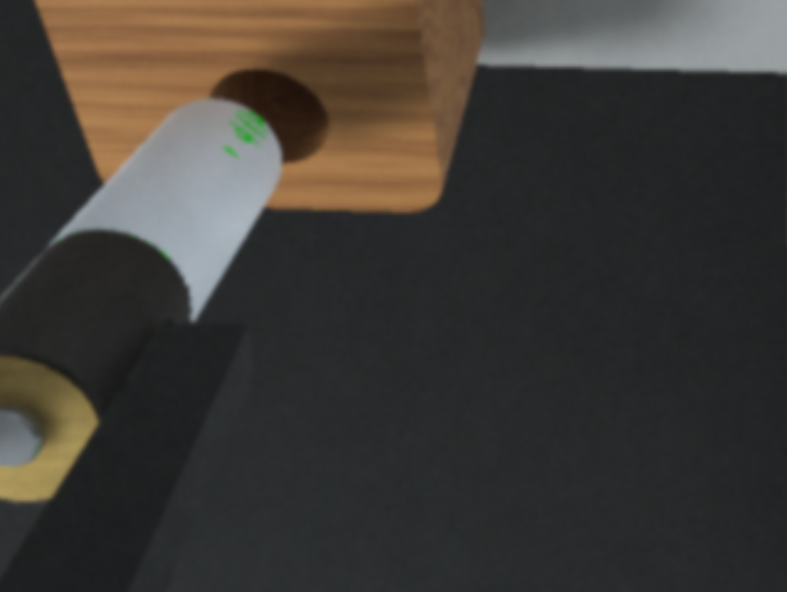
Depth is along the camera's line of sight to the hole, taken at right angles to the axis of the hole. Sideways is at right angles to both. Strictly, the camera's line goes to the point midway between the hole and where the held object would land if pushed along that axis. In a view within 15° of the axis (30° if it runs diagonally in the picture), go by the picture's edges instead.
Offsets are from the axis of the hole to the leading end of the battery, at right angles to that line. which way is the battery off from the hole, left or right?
left

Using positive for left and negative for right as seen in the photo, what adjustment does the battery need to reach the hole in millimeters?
-3.0 mm

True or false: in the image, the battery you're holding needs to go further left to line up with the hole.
False

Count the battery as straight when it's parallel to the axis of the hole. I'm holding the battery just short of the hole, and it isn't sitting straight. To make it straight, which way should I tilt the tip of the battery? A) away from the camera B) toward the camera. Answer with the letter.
B

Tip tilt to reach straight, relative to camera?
16° toward the camera.
